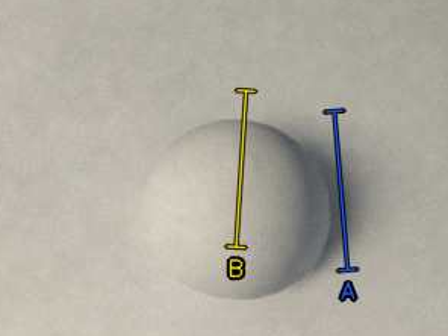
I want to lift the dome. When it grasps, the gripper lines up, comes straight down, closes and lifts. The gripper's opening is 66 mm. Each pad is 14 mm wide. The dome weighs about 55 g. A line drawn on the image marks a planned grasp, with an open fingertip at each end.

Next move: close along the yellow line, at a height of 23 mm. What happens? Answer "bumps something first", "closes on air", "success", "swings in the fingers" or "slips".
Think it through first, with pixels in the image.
Open fingertips: [236, 247] and [246, 90]
Way in: a finger hits the dome at [230, 247].
Answer: bumps something first
